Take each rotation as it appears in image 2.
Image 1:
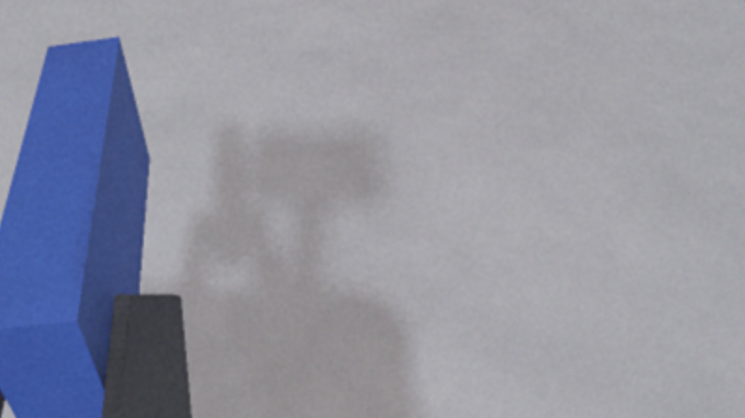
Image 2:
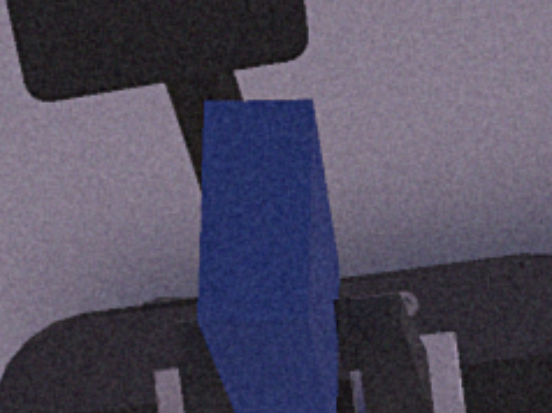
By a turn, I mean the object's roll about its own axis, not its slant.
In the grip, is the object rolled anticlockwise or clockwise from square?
clockwise
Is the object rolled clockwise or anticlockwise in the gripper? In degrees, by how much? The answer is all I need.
clockwise, 8°
